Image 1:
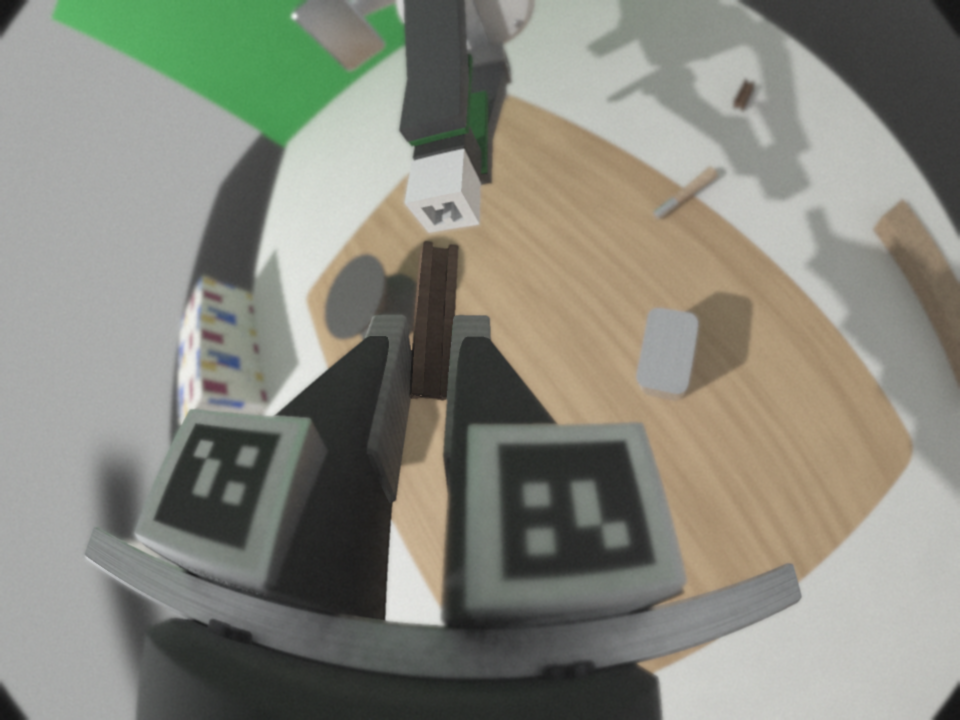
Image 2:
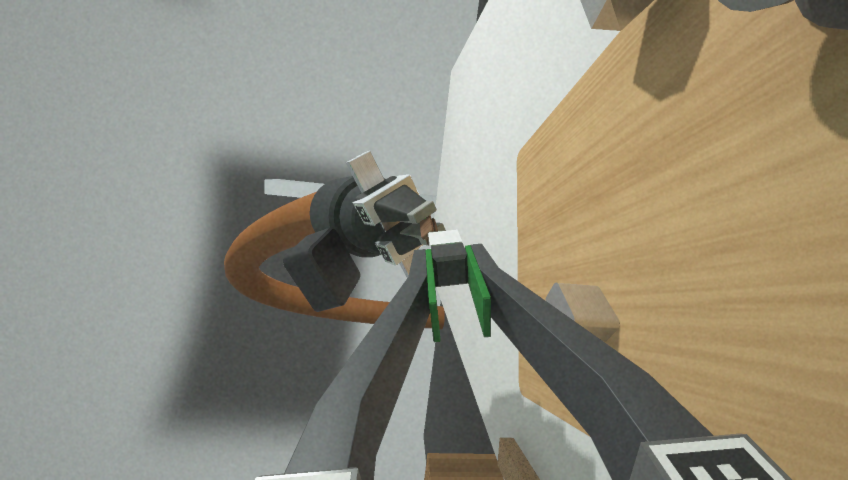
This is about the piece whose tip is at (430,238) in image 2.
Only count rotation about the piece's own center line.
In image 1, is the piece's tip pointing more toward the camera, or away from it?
away

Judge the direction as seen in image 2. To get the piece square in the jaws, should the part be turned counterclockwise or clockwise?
clockwise

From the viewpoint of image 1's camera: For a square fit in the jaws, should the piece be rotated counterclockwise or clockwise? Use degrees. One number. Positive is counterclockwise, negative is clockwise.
14
